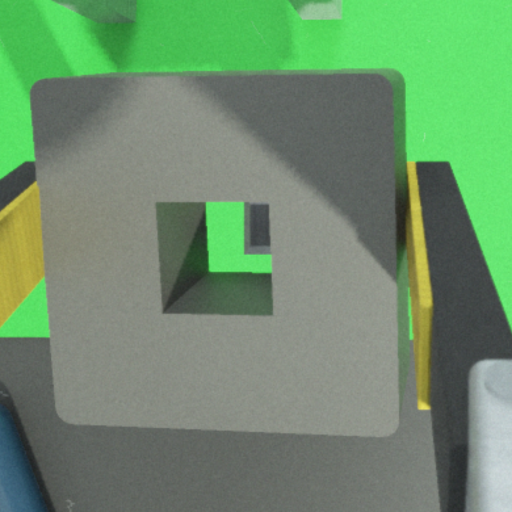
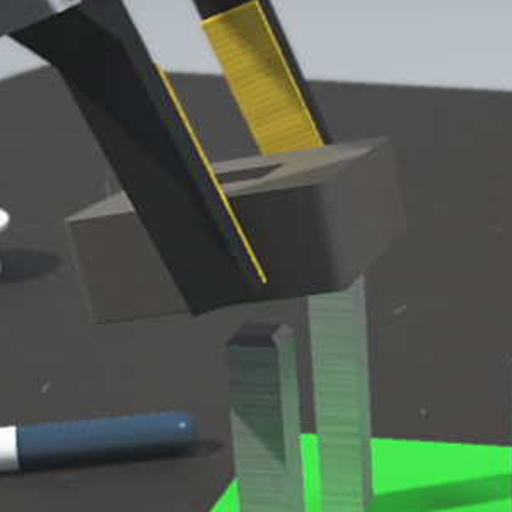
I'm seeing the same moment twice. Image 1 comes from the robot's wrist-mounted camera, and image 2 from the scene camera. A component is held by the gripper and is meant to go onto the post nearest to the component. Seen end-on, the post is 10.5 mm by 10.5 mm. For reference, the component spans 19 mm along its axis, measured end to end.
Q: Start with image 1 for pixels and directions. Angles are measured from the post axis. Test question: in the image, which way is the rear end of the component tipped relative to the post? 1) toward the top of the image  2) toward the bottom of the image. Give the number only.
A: 2
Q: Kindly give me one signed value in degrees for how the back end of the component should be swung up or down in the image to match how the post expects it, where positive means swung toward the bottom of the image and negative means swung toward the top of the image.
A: -10.6°
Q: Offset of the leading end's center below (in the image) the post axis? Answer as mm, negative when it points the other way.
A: -0.7
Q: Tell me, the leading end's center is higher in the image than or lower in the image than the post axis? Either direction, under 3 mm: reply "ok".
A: ok
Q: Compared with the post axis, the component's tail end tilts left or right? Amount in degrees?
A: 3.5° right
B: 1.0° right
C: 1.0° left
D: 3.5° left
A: D
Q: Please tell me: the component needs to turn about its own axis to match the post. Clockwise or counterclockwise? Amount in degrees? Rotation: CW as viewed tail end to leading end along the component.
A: 0.0°
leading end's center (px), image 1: (254, 224)
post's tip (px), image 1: (271, 225)
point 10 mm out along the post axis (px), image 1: (258, 228)
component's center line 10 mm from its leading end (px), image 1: (235, 241)
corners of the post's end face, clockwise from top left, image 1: (250, 204), (292, 204), (291, 246), (250, 246)
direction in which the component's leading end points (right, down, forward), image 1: [0.12, -0.14, 0.98]
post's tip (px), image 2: (258, 329)
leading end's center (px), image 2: (259, 274)
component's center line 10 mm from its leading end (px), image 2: (246, 223)
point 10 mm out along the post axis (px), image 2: (255, 280)
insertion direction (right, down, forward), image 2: [0.00, 0.91, 0.41]
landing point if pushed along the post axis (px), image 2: (263, 328)
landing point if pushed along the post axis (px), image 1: (268, 221)
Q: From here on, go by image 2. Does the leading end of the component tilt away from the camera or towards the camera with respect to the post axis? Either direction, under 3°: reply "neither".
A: towards
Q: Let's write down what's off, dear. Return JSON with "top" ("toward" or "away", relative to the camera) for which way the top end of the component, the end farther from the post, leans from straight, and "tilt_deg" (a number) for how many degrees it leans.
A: {"top": "away", "tilt_deg": 6.9}
